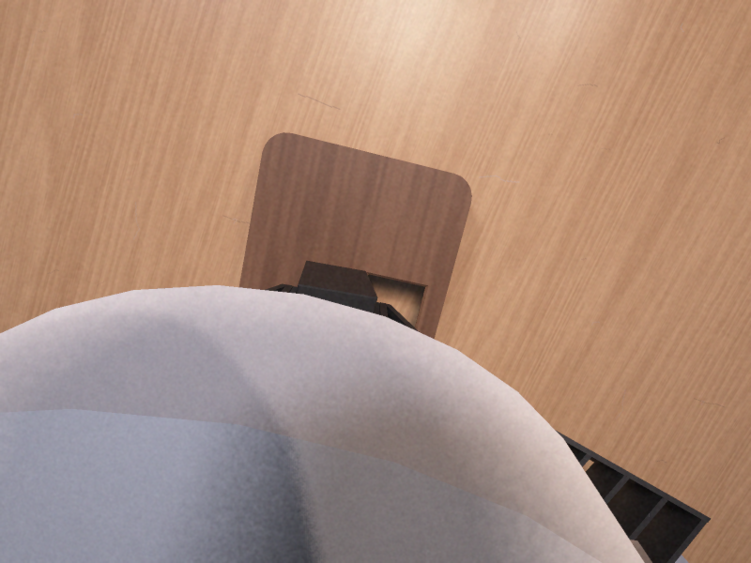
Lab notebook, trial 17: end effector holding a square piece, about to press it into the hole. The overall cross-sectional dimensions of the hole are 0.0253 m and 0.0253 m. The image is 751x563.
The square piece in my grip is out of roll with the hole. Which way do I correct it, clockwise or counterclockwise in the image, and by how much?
Clockwise, by 2°.
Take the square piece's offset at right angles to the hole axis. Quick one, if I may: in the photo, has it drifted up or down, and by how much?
Up, 8 mm
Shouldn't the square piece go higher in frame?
No
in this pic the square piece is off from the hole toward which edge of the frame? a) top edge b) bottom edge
a
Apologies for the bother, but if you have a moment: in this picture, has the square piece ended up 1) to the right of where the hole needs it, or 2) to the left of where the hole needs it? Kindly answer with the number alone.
2
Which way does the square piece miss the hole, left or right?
left
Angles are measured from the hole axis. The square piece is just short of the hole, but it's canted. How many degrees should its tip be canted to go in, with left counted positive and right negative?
-4°
